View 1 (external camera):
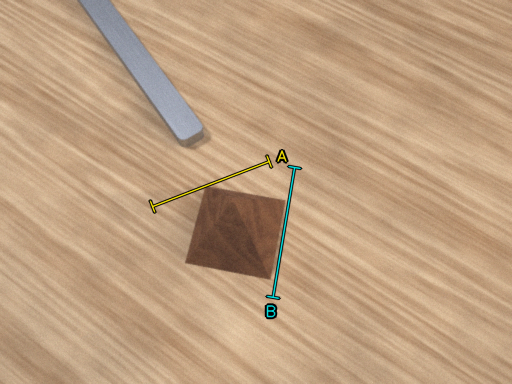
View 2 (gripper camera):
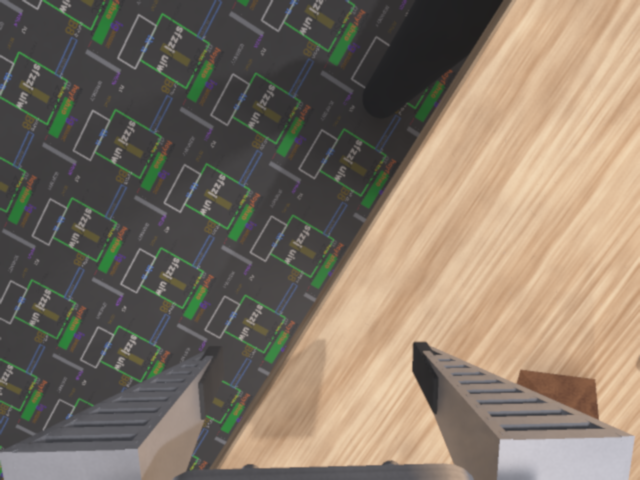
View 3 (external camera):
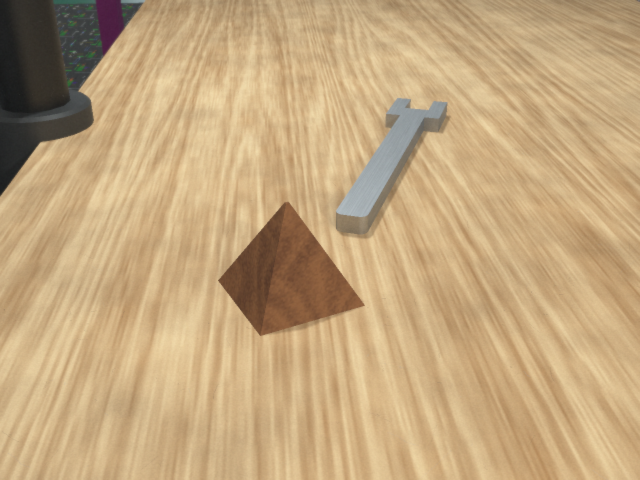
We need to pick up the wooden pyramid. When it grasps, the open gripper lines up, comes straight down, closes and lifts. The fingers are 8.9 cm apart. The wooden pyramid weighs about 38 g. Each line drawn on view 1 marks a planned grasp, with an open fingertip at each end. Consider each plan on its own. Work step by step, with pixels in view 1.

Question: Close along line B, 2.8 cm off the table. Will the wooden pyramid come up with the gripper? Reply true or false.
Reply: Open fingertips: (273, 297) and (294, 167)
Way in: clear.
Between the pads: nothing. They close 1.2 cm to the side of it.
Answer: false

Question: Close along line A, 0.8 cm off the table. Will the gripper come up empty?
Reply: Open fingertips: (152, 206) and (269, 161)
Way in: clear.
The fingers overlap it by 0.5 cm from their tips.
They meet a corner or a slope.
That's too steep for friction to hold.
Answer: Yes
